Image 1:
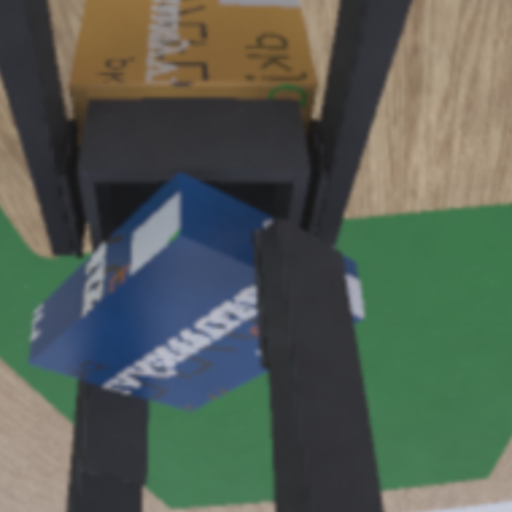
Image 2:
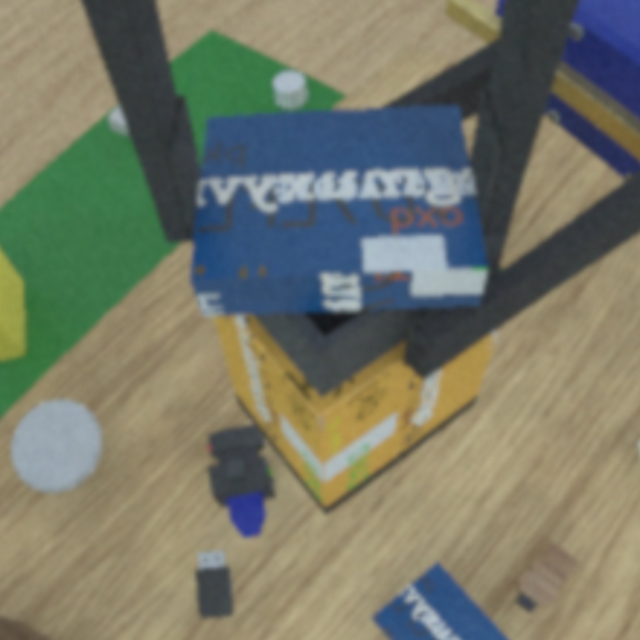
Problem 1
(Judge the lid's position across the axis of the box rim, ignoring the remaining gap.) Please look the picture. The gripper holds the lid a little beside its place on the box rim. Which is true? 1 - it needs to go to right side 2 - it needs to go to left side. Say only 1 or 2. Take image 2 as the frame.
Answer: 1
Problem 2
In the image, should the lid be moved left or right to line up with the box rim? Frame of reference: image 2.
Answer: Right
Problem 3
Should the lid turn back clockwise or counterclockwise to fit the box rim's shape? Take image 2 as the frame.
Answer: counterclockwise
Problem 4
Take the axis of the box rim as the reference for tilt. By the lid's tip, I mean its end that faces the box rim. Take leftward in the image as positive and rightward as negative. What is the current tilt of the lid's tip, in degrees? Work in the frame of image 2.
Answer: -2°
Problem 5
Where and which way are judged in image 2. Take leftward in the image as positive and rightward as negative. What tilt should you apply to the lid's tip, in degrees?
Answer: 2°
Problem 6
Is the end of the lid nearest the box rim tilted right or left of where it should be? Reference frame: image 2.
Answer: right
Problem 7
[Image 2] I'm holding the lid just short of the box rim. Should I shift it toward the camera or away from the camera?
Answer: I should shift it away from the camera.
